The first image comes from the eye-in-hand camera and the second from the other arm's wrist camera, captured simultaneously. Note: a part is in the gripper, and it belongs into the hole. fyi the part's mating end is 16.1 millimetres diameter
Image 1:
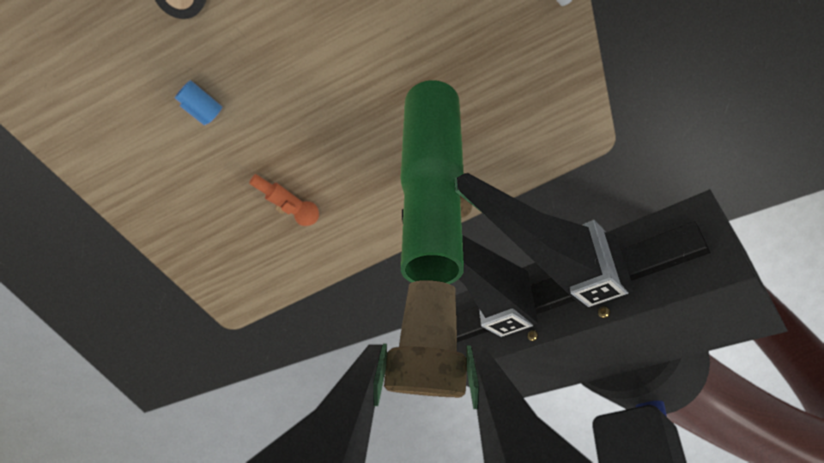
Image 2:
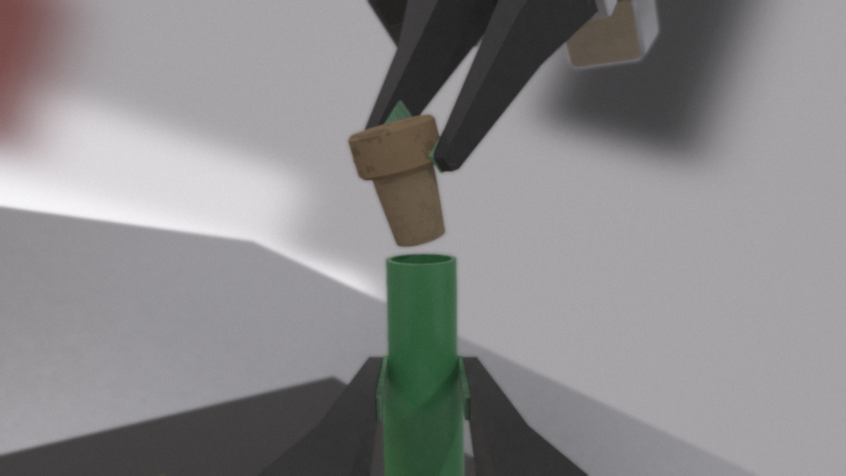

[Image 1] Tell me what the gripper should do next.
Swing the part's back end 4 degrees right and 17 degrees to the near side, pivoting on its tip. Then push it straight in.
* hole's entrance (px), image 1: (432, 270)
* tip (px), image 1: (432, 287)
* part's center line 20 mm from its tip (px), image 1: (427, 356)
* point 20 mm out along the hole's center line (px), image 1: (432, 330)
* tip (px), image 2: (420, 237)
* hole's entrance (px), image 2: (421, 258)
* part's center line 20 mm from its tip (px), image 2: (400, 164)
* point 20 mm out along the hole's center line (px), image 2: (420, 183)
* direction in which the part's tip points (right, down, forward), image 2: [0.25, 0.92, 0.29]
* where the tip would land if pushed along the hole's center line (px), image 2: (421, 258)
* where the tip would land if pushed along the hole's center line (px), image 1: (432, 270)
